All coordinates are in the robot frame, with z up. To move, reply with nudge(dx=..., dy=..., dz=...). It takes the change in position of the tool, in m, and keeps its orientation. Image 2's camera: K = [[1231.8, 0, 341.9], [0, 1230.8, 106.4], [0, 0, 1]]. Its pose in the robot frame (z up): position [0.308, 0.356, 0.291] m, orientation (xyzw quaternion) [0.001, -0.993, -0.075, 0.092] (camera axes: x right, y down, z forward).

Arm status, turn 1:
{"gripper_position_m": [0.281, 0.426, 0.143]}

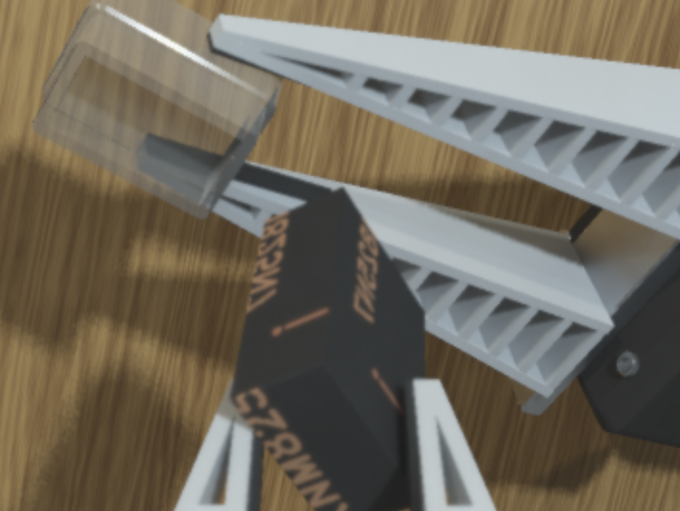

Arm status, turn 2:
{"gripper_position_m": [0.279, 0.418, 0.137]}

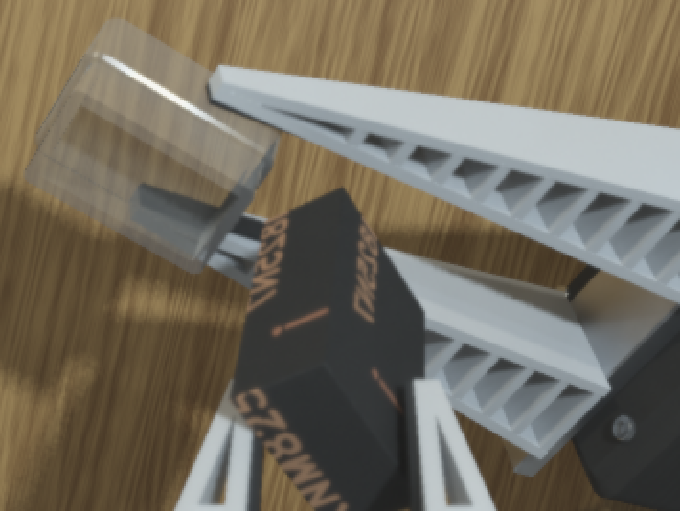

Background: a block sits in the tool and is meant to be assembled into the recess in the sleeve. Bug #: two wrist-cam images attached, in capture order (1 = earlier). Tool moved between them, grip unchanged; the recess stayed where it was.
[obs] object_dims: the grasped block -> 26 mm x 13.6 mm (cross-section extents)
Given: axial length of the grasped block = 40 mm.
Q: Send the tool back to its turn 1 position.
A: nudge(dx=0.002, dy=0.008, dz=0.006)

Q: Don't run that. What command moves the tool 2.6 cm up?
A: nudge(dx=0.000, dy=0.000, dz=0.026)
